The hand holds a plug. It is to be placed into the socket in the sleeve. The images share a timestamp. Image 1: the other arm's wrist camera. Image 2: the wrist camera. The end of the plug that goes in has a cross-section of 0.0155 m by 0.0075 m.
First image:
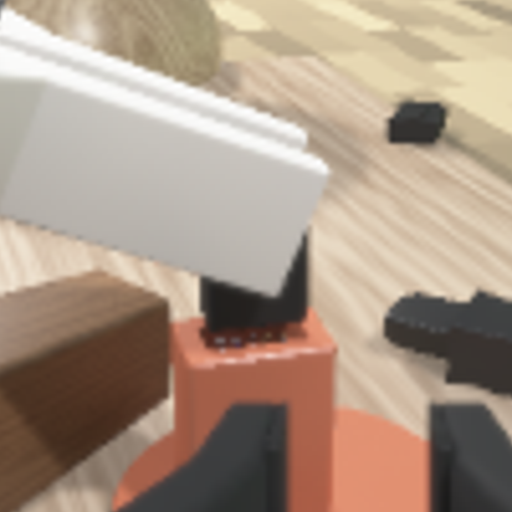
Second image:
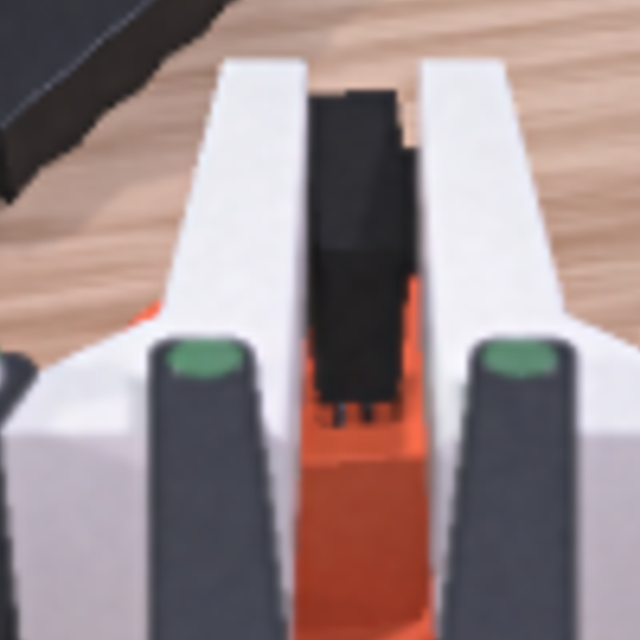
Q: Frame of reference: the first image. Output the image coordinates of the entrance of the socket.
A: [253, 332]
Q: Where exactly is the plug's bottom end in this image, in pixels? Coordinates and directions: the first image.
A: [254, 316]
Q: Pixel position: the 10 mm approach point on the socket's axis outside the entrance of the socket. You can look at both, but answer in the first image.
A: [254, 273]
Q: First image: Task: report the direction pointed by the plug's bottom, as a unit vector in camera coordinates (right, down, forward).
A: [-0.04, 0.96, 0.29]
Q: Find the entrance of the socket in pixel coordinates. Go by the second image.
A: [351, 352]
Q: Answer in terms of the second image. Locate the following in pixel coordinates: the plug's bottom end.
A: [351, 334]
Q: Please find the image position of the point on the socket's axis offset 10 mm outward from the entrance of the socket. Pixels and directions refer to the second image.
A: [355, 286]
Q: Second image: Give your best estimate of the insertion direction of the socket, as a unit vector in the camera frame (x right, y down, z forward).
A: [-0.03, 0.64, 0.77]
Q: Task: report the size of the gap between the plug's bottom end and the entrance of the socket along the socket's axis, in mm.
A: 2.6
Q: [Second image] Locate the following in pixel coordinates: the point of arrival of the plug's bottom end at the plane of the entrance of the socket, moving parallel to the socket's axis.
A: [350, 351]
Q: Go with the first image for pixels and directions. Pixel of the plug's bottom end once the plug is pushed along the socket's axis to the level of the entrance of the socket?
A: [254, 332]
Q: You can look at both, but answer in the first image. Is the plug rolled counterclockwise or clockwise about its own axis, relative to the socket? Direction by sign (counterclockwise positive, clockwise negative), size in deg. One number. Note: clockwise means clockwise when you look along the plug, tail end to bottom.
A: 0
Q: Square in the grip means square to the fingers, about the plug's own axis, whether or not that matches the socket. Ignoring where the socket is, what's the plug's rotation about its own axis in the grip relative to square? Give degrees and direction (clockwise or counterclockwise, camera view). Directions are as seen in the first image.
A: 6° counterclockwise
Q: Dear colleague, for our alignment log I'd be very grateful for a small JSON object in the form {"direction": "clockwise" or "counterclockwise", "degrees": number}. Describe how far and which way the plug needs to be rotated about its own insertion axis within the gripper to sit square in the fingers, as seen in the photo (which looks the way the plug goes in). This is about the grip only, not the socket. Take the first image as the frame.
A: {"direction": "clockwise", "degrees": 6}
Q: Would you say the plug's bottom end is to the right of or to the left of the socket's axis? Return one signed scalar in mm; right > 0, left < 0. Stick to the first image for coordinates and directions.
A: 0.1
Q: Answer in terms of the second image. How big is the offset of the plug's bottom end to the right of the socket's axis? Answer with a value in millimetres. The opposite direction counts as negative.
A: -0.1
